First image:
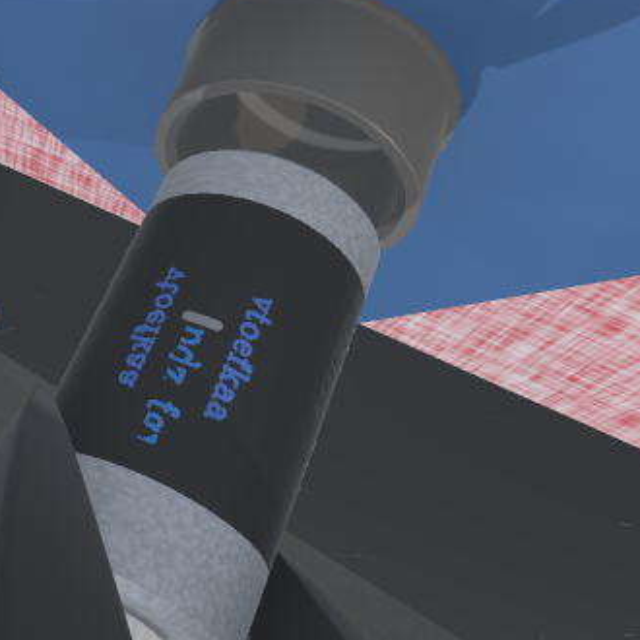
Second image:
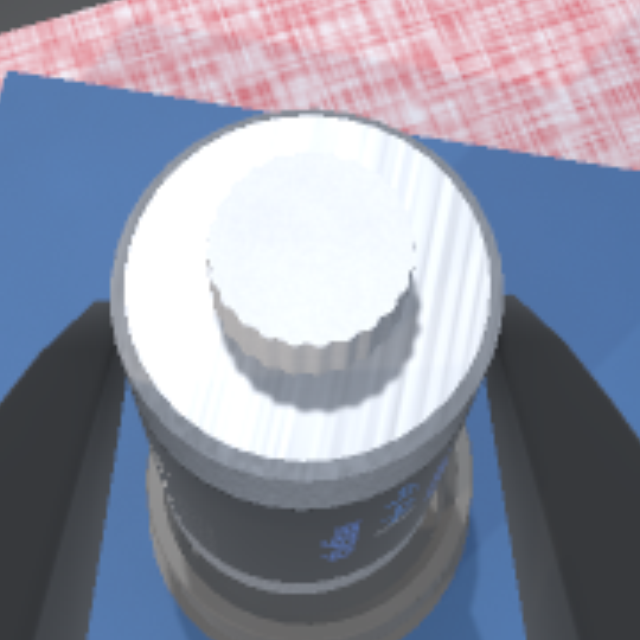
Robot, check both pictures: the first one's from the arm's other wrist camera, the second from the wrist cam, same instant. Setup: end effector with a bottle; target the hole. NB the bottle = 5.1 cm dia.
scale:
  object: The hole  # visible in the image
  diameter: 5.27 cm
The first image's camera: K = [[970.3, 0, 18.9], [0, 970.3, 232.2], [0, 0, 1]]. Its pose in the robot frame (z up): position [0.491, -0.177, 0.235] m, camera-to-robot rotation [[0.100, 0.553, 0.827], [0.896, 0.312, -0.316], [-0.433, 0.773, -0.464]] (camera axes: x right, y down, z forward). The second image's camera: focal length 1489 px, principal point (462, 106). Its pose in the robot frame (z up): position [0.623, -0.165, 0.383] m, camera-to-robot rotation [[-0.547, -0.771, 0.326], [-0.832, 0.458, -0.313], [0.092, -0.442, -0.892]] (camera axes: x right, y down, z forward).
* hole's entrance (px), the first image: (278, 179)
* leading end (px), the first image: (268, 220)
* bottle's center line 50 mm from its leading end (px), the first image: (188, 405)
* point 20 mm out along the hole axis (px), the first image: (251, 245)
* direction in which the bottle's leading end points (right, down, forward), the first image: [0.45, -0.76, 0.47]
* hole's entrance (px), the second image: (311, 470)
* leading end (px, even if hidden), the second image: (302, 453)
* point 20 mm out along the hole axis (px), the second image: (311, 445)
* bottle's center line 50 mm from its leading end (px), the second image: (305, 377)
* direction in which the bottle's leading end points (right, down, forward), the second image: [-0.11, 0.44, 0.89]
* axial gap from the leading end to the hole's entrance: 11.1 mm
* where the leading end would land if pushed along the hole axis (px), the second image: (302, 466)
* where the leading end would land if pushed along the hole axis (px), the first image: (282, 184)

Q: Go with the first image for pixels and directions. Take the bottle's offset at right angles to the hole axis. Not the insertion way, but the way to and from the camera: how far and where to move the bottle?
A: 1.4 mm closer to the camera

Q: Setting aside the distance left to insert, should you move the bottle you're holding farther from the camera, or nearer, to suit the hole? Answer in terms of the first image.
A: Nearer

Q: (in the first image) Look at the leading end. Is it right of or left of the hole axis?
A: right

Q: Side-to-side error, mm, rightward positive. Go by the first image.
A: 1.3 mm
